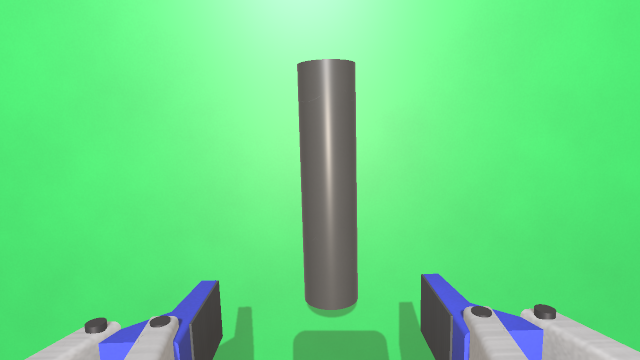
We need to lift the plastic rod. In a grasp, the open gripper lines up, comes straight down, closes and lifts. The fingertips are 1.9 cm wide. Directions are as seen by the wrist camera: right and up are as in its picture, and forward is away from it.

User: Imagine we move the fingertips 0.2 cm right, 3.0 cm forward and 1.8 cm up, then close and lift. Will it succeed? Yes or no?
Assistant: No
